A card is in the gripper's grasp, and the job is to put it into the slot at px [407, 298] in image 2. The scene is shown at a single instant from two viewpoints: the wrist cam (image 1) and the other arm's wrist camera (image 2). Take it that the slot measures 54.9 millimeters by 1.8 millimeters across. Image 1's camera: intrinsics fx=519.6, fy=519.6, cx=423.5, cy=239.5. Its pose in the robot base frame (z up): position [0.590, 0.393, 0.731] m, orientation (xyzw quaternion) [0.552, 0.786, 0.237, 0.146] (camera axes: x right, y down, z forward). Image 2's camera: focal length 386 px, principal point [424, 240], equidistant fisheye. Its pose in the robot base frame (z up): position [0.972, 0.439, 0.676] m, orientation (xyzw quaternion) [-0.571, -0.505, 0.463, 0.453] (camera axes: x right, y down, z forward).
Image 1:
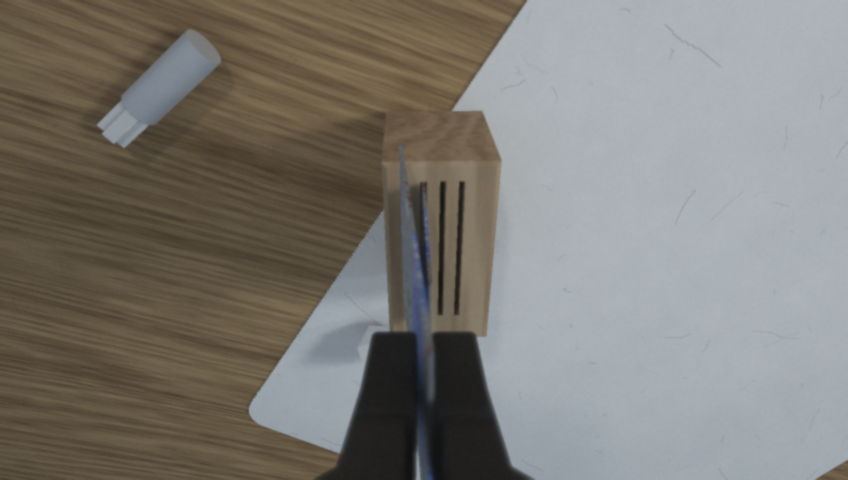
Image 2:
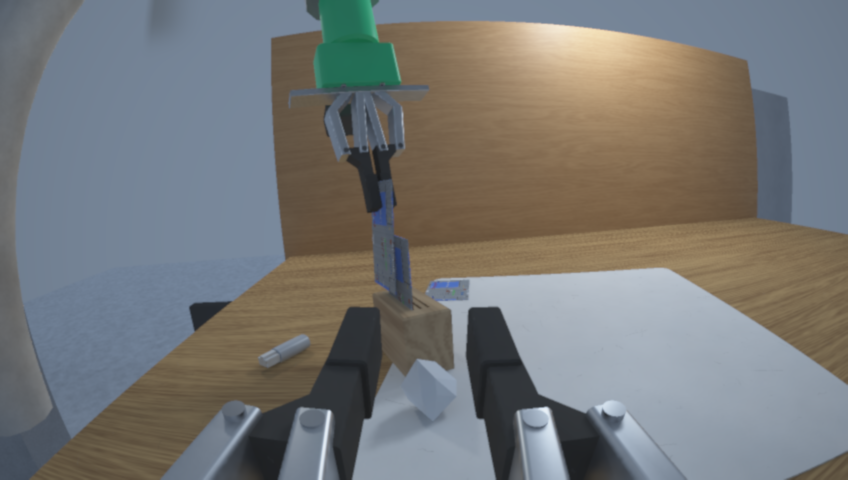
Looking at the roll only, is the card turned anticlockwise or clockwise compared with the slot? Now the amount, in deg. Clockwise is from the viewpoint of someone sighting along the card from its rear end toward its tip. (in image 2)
0°
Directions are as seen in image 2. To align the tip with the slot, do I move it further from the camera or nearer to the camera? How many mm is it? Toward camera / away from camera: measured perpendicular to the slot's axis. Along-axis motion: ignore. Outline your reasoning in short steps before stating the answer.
Image 2: tip at [384, 288], slot at [407, 298]
Image 1: tip at [402, 226], slot at [441, 254]
Let g be the gap along the axis, d the offset away from image 2's camera, and s the offset to the right in image 2
s ≈ -17.1 mm
In image 2 it looks 10.3 mm out along the axis: 0.95 g + 0.31 d + 0.01 s = 10.3
In image 1 it looks -10.0 mm out along the axis: 0.56 g - 0.75 d + 0.34 s = -10.0
Solving: g = 7.4 mm, d = 11.1 mm
Answer: 11.1 mm nearer
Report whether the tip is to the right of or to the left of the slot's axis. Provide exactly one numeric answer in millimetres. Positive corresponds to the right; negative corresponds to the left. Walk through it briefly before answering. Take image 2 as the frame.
Tip at [384, 288], slot at [407, 298]
Gap along the axis ≈ 7.4 mm
Pushed straight in, it lands at [385, 296]
Its miss has a component of 21.3 px to the left
Scale that way ≈ 1.24 px/mm
Offset = 21.3 / 1.24 = 17.2 mm
Answer: -17.2
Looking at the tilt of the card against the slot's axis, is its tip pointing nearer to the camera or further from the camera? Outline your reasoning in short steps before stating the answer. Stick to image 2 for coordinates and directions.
If it were straight, the card would be seen about 74° from end-on
It's seen about 77° from end-on
Its rear end leans 77 - 74 = 3° further from the camera, so its tip points nearer to the camera
Answer: Nearer
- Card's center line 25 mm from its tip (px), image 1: [407, 270]
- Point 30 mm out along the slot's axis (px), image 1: [447, 311]
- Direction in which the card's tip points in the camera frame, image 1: [-0.09, -0.51, 0.86]
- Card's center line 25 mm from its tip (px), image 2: [383, 257]
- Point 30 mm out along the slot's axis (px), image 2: [404, 262]
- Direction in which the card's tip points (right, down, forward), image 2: [0.03, 0.99, 0.11]
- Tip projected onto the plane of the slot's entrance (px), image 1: [403, 214]
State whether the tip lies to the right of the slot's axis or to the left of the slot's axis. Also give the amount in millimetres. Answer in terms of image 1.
12.0 mm left
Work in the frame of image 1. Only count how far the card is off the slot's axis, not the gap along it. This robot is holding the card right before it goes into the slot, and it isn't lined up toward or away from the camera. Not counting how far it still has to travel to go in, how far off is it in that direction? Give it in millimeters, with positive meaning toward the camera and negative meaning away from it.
+16.4 mm
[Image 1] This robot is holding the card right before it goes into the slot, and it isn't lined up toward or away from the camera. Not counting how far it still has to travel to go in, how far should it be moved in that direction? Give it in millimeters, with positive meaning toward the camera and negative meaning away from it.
-16.4 mm
